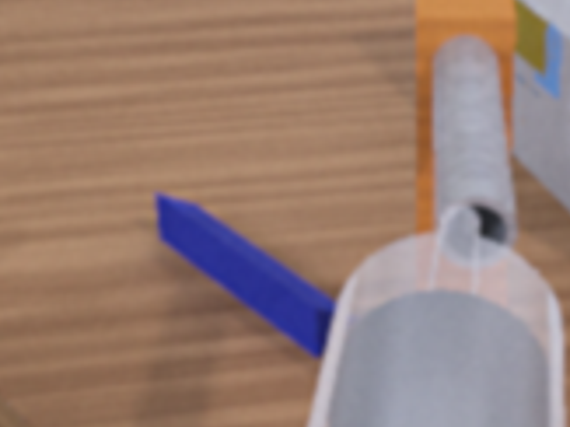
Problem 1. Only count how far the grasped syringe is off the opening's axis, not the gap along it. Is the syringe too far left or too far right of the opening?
left

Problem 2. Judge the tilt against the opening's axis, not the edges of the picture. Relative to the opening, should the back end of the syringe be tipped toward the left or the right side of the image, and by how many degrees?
Toward the right side, 4 degrees

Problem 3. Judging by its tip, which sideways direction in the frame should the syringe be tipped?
Left

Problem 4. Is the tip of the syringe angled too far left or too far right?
Too far right

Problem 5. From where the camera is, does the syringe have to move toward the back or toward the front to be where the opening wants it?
back

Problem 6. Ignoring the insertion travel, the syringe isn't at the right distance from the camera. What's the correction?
Move it farther from the camera.

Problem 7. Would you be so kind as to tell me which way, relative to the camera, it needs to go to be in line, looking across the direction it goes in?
Away from the camera
